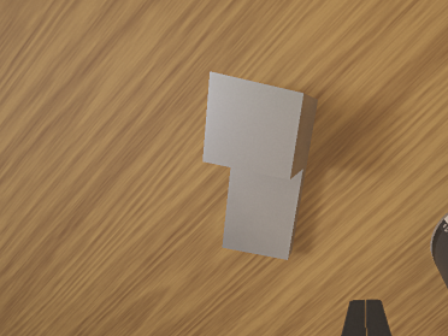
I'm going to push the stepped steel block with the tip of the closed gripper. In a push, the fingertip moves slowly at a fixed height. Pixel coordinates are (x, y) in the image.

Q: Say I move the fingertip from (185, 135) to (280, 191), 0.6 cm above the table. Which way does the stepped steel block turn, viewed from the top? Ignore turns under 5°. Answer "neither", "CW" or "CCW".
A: CCW

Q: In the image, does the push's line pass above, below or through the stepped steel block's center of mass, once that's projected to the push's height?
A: Below it
